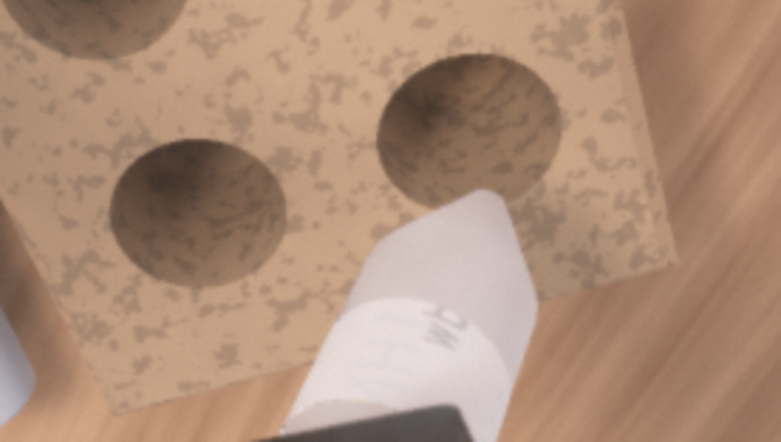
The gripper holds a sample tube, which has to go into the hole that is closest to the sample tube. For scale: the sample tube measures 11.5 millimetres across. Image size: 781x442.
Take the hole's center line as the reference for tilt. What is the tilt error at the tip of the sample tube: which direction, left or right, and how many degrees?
Right, 20.4°

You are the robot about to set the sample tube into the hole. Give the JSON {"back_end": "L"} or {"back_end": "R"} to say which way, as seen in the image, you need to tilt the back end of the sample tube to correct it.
{"back_end": "R"}

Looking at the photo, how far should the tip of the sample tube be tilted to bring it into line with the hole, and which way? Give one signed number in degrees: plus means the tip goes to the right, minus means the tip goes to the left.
-20.4°

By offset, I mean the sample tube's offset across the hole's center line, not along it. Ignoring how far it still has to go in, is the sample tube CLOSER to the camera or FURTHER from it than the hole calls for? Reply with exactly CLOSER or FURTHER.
FURTHER
